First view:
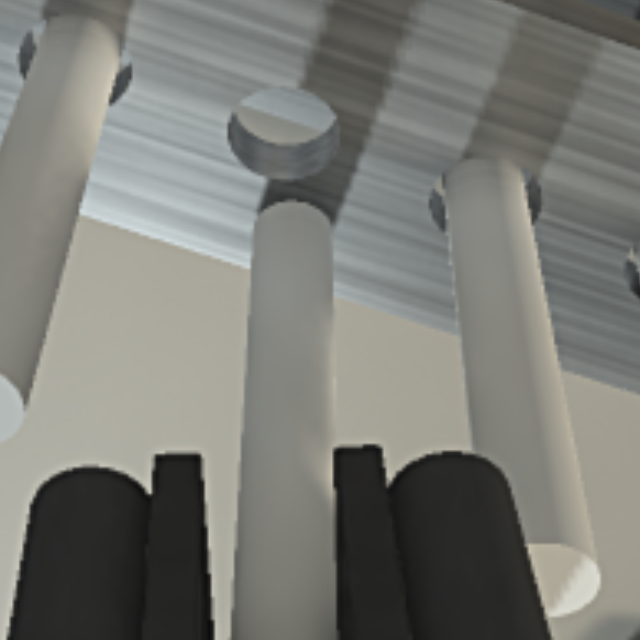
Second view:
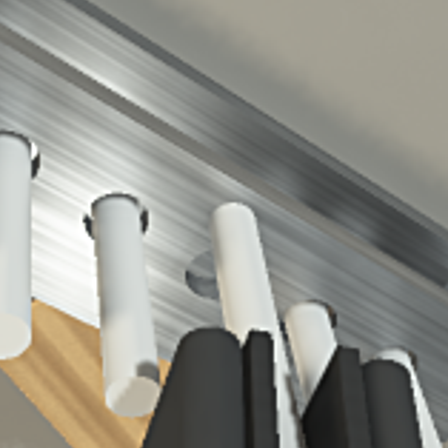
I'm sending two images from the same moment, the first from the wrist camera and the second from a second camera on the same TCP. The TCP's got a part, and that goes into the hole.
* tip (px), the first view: (292, 232)
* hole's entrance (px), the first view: (283, 134)
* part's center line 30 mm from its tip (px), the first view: (286, 582)
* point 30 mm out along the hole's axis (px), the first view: (262, 464)
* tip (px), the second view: (231, 223)
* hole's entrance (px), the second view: (216, 274)
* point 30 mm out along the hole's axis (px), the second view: (248, 437)
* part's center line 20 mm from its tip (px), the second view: (251, 323)
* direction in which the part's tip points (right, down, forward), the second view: [-0.09, -0.66, 0.75]
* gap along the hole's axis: 0.001 m
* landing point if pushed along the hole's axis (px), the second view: (231, 220)
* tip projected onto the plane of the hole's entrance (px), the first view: (292, 228)
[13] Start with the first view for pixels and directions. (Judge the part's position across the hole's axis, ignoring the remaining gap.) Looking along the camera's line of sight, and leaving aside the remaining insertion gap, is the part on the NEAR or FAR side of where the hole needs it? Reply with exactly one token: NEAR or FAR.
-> FAR
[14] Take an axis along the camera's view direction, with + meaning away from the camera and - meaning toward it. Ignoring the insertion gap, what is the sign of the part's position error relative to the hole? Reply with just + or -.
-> +
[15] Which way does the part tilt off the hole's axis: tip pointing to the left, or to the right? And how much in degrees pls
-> left, 1°
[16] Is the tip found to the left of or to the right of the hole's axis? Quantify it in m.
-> right, 0.001 m
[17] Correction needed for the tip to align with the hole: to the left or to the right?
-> left
